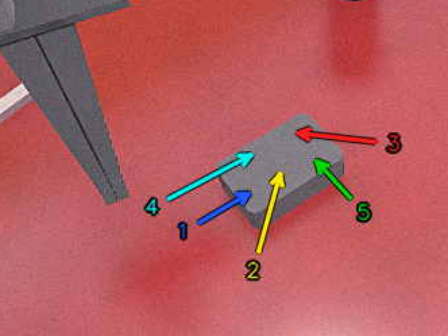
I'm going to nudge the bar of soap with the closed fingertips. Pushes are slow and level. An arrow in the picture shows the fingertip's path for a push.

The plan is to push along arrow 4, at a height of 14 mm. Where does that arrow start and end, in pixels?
From (168, 198) to (250, 155)

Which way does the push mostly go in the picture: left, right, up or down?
right

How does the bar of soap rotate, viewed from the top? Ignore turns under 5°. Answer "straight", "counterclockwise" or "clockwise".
clockwise
